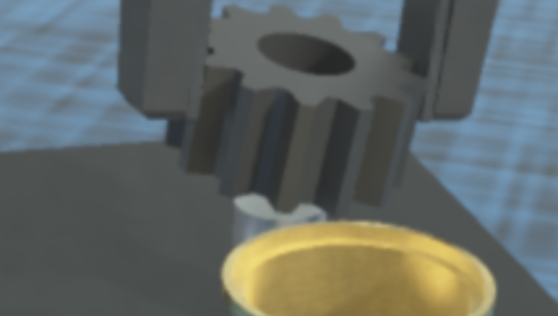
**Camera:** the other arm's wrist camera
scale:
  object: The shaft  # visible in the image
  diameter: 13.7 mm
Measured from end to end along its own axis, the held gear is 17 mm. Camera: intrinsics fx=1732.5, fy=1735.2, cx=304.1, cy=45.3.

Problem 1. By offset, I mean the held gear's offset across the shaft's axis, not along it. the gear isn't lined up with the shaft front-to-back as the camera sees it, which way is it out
forward, toward the camera
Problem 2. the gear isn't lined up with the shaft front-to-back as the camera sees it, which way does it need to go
back, away from the camera
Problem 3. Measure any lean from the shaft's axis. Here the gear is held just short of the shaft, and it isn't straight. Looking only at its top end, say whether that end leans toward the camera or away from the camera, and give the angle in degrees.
Toward the camera, 4°
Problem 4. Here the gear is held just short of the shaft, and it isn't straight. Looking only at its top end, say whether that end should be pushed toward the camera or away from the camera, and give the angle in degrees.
Away from the camera, 4°
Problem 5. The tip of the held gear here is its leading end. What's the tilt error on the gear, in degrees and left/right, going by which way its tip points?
9° left
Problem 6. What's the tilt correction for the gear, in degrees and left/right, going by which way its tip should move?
9° right
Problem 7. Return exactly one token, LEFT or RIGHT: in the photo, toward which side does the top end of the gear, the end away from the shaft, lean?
RIGHT
